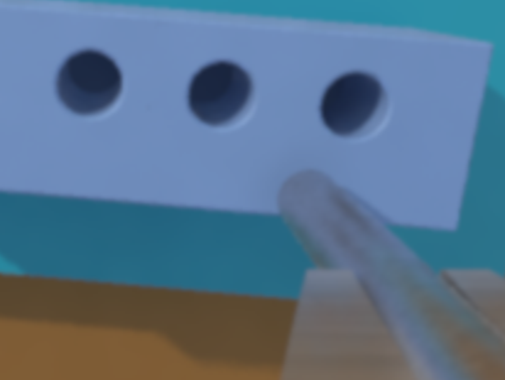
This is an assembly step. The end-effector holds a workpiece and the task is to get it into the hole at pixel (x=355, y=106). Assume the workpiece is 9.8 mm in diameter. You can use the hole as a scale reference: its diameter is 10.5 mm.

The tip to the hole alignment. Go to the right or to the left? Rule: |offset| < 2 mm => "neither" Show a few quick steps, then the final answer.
Tip at (308, 200), hole at (355, 106)
Gap along the axis ≈ 3.1 mm
Pushed straight in, it lands at (304, 194)
Its miss has a component of 44.0 px to the left
Scale that way ≈ 6.38 px/mm
Offset = 44.0 / 6.38 = 6.9 mm
Answer: Right

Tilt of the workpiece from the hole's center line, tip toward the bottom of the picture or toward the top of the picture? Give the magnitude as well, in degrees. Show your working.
Tip at (308, 200)
50 mm back along its center line: (420, 327)
If it were straight, that would be at (419, 335)
The difference has a component of 7.1 px toward the top of the picture
At about 9.44 px/mm, that's 7.1 / 9.44 = 0.8 mm
Its rear end leans asin(0.8 / 50) = 1° that way, so its tip points toward the bottom of the picture
Answer: Down, 1 deg

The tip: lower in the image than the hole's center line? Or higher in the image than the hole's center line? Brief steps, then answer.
Tip at (308, 200), hole at (355, 106)
Gap along the axis ≈ 3.1 mm
Pushed straight in, it lands at (304, 194)
Its miss has a component of 88.9 px toward the bottom of the picture
Scale that way ≈ 6.19 px/mm
Offset = 88.9 / 6.19 = 14.4 mm
Answer: Lower

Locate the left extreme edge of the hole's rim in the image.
(321, 106)

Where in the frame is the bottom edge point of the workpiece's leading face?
(306, 229)

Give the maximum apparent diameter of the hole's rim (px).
70 px

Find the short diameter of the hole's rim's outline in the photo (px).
64 px

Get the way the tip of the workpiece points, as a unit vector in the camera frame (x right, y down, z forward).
[0.05, -0.24, 0.97]
